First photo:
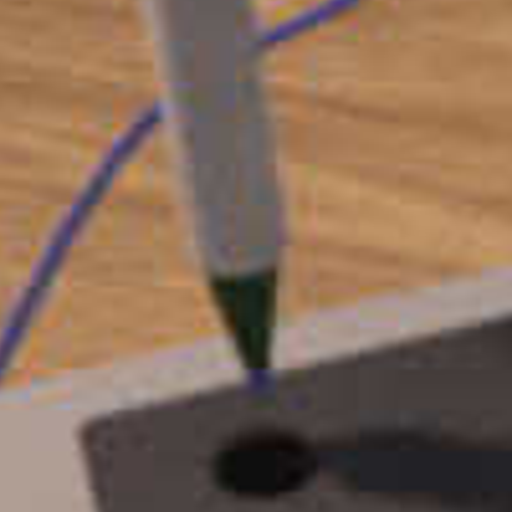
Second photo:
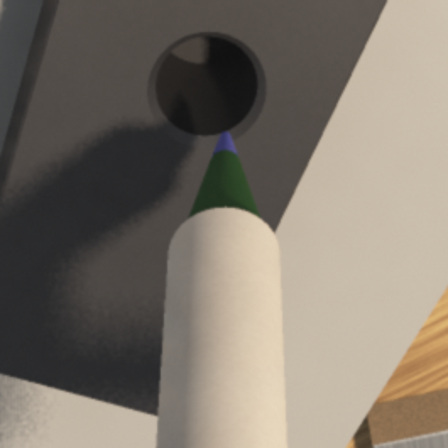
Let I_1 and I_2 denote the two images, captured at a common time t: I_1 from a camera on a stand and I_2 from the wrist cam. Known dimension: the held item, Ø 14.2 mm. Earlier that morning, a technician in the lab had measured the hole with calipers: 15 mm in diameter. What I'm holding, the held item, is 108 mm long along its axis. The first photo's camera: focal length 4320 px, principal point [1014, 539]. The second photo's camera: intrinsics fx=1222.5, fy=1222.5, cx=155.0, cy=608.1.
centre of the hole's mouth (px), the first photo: [267, 459]
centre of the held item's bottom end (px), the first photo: [262, 399]
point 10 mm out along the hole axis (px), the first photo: [257, 407]
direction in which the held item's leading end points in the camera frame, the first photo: [0.00, 0.71, 0.71]
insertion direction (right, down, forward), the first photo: [0.03, 0.73, 0.69]
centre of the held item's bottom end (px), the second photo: [225, 136]
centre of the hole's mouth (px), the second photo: [206, 91]
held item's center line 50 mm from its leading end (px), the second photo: [222, 356]
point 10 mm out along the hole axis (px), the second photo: [208, 126]
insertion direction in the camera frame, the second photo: [0.00, -0.76, 0.65]
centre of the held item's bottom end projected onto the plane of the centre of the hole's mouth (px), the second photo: [223, 106]
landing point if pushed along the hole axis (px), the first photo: [271, 443]

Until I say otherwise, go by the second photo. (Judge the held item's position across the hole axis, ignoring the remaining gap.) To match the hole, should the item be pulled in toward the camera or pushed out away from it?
Pulled in

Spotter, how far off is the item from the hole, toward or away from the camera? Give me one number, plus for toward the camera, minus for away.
-2.5 mm

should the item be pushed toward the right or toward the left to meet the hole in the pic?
toward the left

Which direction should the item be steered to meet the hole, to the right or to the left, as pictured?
It should be steered to the left.

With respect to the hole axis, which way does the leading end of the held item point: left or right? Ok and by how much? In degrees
right, 2°

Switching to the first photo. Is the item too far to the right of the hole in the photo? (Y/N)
Y

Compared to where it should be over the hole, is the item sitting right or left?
right
